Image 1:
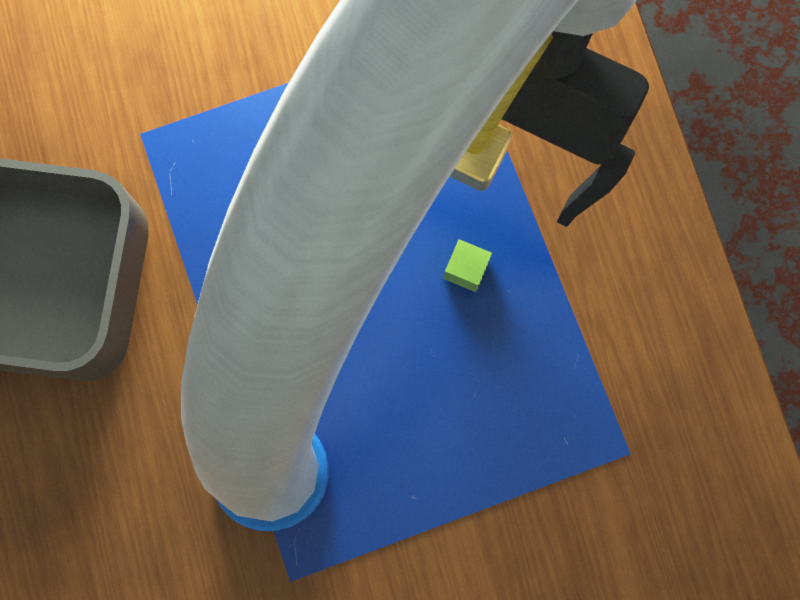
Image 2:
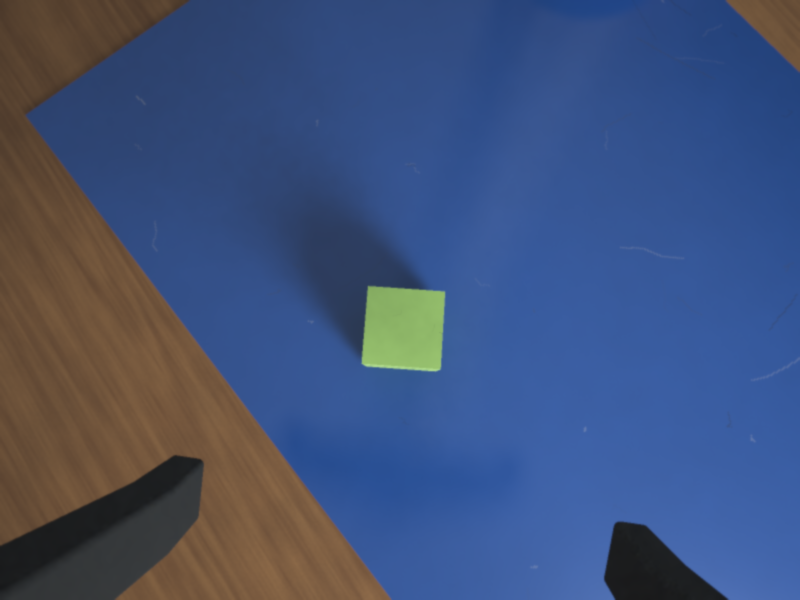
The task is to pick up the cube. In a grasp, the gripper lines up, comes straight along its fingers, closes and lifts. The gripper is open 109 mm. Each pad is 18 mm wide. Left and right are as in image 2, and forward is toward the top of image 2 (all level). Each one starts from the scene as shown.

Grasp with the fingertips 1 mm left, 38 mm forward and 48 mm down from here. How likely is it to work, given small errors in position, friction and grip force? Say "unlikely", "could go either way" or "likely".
could go either way

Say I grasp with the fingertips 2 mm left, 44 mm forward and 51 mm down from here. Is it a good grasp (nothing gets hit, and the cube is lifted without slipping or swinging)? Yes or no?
Yes

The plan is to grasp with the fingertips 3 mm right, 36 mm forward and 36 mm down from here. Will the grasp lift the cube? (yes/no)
no

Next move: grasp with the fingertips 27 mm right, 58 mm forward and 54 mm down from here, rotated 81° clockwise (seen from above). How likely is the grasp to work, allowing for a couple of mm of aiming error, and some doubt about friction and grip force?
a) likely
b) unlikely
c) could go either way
b

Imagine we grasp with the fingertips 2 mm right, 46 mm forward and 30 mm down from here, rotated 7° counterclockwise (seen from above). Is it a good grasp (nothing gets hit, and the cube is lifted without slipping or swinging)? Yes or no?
No

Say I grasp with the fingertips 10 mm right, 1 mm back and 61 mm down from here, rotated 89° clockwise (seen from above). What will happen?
A finger hits the cube on the way in.

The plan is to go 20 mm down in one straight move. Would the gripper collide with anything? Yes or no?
No

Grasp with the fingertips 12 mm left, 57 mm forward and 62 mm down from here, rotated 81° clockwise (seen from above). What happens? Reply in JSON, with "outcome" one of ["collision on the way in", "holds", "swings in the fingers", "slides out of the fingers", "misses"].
{"outcome": "holds"}

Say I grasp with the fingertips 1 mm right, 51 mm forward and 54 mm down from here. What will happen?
It's held firmly, and lifts cleanly.

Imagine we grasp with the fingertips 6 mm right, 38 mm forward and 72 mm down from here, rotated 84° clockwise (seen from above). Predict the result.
A finger hits the table on the way in.

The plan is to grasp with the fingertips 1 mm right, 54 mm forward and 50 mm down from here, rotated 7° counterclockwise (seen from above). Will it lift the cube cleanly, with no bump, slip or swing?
Yes

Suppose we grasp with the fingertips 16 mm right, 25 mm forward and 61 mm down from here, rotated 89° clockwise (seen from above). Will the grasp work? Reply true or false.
false

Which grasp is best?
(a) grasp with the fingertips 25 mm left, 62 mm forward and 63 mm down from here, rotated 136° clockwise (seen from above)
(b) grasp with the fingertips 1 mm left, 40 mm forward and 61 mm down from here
(b)

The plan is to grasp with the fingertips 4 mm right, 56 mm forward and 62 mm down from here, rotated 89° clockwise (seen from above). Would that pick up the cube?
Yes.
